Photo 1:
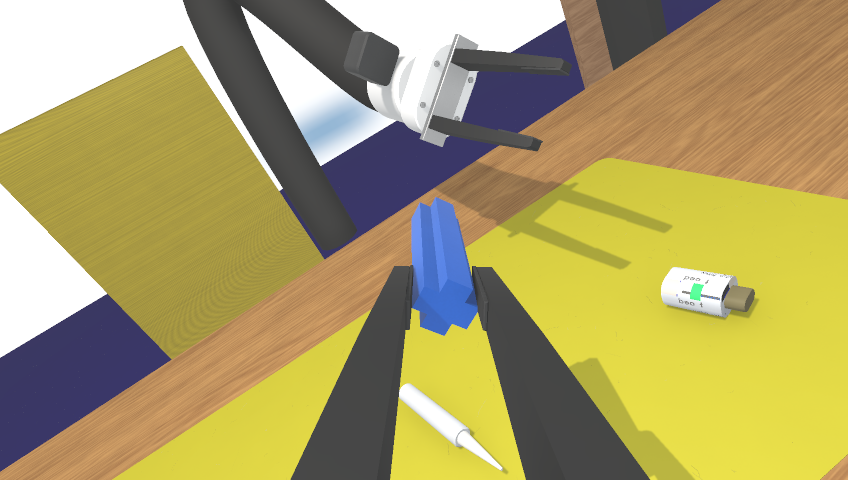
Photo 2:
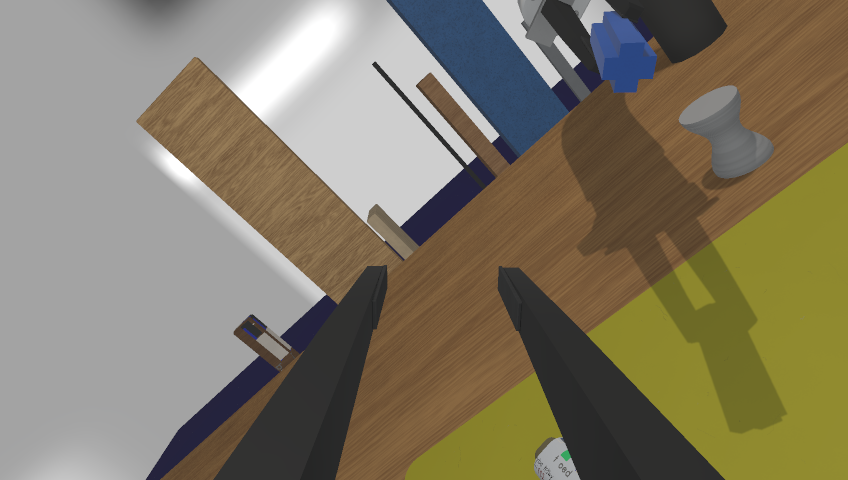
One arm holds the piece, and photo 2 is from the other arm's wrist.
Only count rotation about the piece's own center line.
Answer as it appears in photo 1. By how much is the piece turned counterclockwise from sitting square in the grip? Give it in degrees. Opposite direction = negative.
-25.4
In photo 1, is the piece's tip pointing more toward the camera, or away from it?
away
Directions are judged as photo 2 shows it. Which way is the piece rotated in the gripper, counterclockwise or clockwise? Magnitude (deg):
counterclockwise, 25.4°
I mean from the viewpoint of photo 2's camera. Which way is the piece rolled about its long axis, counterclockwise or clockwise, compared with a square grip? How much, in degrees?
counterclockwise, 25.4°
